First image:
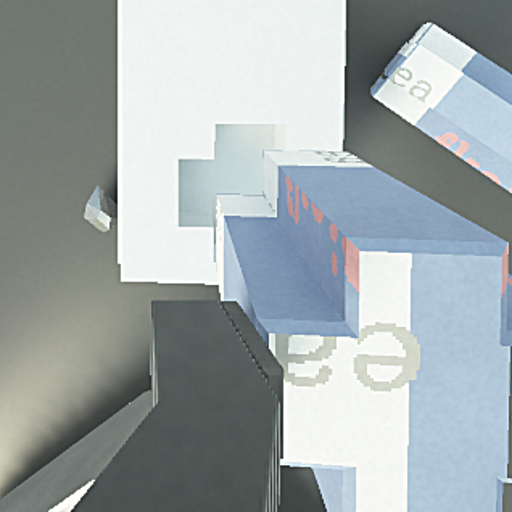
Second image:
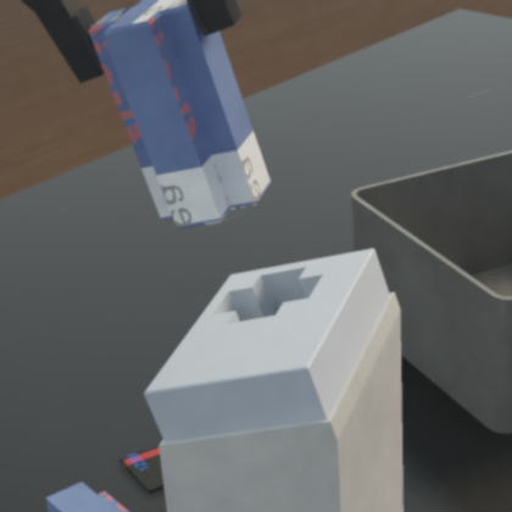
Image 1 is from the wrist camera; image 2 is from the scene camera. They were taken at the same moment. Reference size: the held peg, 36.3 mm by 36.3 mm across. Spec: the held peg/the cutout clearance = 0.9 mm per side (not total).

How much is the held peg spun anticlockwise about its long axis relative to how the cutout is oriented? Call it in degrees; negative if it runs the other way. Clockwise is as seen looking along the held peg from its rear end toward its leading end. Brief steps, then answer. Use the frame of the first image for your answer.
Across its leading end, its midline runs from (221, 231) to (385, 237)
Matched to the cutout, that would run from (221, 231) to (385, 237)
So it's rolled about 0°
=> 0
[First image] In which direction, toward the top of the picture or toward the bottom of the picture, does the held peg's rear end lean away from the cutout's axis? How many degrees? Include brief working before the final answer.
Leading end at (302, 234)
50 mm back along its center line: (371, 330)
If it were straight, that would be at (382, 341)
The difference has a component of 9.9 px toward the top of the picture
At about 6.97 px/mm, that's 9.9 / 6.97 = 1.4 mm
Its rear end leans asin(1.4 / 50) = 2° that way, so its leading end points toward the bottom of the picture
=> Up, 2°
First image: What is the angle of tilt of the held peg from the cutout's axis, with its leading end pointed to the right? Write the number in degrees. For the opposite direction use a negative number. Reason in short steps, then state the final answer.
Leading end at (302, 234)
50 mm back along its center line: (371, 330)
If it were straight, that would be at (382, 341)
The difference has a component of 10.8 px to the left
At about 7.45 px/mm, that's 10.8 / 7.45 = 1.4 mm
Its rear end leans asin(1.4 / 50) = 2° that way, so its leading end points to the right
=> +2
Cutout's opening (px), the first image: (249, 194)
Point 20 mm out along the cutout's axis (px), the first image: (261, 214)
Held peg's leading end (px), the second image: (217, 204)
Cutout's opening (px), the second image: (267, 294)
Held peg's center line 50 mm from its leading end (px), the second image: (167, 68)
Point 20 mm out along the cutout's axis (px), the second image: (248, 244)
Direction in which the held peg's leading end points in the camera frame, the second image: [0.27, 0.84, 0.47]
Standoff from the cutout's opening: 37.2 mm
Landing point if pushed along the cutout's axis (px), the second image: (252, 297)
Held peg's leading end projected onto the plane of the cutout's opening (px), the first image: (271, 193)
